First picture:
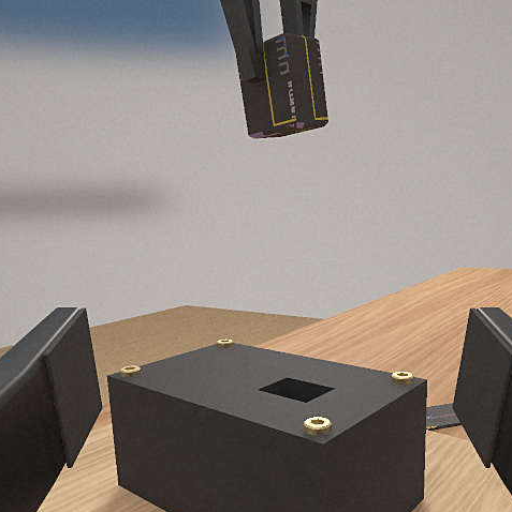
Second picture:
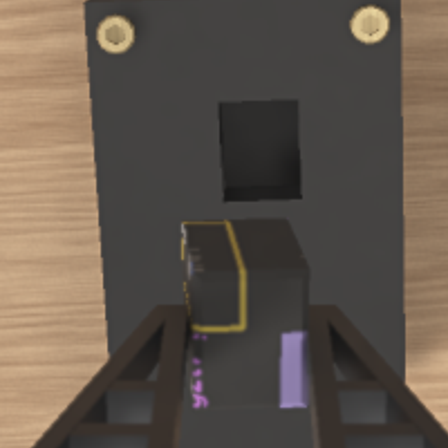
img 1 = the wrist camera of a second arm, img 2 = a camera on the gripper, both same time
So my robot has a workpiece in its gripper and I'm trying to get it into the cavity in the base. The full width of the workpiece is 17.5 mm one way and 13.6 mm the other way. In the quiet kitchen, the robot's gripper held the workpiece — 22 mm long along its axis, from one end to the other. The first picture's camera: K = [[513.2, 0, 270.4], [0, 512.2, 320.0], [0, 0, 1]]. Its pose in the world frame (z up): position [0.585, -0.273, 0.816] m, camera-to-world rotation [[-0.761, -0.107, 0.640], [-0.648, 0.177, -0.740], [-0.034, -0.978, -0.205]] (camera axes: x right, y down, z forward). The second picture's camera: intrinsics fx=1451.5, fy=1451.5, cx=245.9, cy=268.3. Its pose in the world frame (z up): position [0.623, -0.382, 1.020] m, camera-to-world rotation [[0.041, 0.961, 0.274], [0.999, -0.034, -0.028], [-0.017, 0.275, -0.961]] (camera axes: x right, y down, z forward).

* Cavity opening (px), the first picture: x=296, y=389
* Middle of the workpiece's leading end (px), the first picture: x=288, y=132
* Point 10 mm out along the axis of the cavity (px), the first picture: x=295, y=356
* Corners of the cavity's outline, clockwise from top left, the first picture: x=256, y=389, x=287, y=377, x=335, y=388, x=306, y=402
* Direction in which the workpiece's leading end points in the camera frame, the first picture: [0.15, 0.96, 0.25]
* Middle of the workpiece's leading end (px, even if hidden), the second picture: x=234, y=280
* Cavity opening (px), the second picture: x=260, y=151
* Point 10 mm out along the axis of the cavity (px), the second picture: x=259, y=162
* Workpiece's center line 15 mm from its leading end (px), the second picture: x=245, y=321
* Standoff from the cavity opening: 72 mm
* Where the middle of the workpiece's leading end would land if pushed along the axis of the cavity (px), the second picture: x=244, y=166
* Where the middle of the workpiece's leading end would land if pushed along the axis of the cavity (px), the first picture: x=295, y=384
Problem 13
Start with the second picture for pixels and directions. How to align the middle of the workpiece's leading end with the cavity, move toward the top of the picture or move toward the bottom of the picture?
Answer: Up
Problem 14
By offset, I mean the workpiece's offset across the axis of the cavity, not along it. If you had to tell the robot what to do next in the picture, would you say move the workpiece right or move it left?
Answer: I'd say move it right.
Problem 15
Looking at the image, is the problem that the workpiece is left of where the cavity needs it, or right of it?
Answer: It's left of it.
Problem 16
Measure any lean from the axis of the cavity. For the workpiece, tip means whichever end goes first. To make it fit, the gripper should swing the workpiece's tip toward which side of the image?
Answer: Right
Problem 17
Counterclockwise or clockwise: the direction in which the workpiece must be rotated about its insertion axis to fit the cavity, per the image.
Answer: counterclockwise
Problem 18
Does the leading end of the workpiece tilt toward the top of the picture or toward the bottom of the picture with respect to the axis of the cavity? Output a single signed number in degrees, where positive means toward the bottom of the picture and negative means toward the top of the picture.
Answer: -3
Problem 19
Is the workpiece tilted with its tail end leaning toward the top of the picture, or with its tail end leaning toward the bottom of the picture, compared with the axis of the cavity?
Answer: Down
